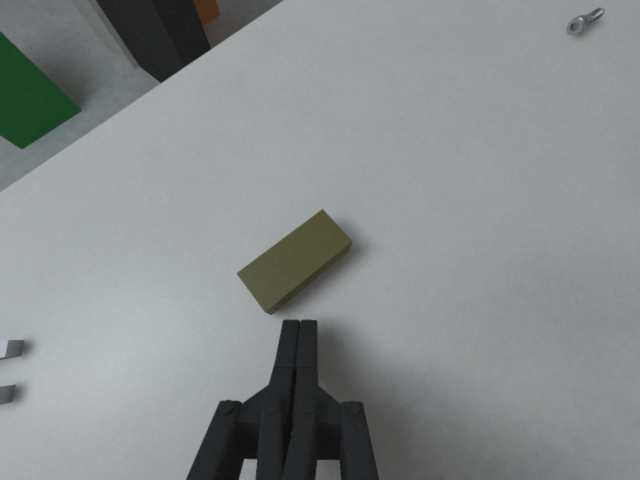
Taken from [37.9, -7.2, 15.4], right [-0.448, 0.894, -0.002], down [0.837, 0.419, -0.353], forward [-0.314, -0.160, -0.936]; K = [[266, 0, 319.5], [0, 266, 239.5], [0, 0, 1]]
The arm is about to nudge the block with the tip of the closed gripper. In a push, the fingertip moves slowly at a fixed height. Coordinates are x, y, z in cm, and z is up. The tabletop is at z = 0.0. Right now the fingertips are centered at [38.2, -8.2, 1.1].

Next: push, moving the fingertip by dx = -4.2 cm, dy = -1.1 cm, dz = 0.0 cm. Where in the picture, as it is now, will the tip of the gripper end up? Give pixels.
[319, 256]

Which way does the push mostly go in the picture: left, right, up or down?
up

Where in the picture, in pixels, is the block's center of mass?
[297, 261]

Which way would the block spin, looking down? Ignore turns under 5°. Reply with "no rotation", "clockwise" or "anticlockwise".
anticlockwise

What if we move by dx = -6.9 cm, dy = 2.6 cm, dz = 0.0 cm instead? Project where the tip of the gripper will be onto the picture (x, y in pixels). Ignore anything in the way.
[397, 244]

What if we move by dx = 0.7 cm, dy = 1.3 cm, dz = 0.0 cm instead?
[317, 364]
